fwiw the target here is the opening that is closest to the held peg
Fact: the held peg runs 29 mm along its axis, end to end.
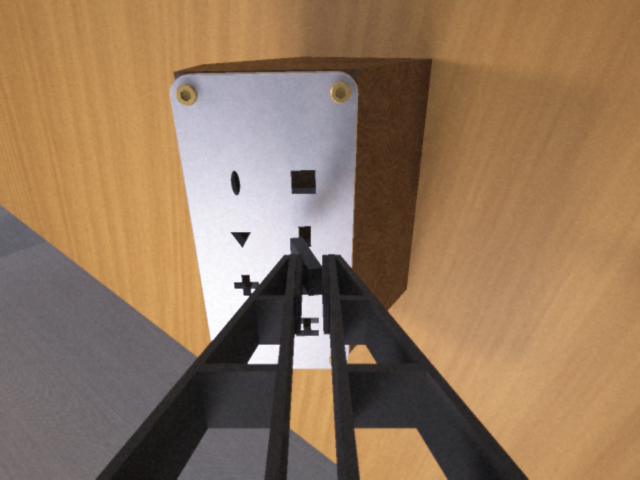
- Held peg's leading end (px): [296, 248]
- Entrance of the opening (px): [304, 236]
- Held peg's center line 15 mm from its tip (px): [305, 263]
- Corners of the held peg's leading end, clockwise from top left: [289, 237], [301, 236], [302, 259], [290, 260]
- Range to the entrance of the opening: 14.5 cm
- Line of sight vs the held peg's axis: 21 deg
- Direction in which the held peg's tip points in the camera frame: [-0.22, -0.30, 0.93]
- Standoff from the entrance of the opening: 9.0 mm
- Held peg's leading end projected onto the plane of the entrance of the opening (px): [297, 237]
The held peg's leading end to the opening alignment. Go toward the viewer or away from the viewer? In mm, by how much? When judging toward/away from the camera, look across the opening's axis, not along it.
0.3 mm toward
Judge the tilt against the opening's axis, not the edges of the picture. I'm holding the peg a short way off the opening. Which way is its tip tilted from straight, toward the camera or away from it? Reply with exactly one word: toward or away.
away
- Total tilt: 16 deg
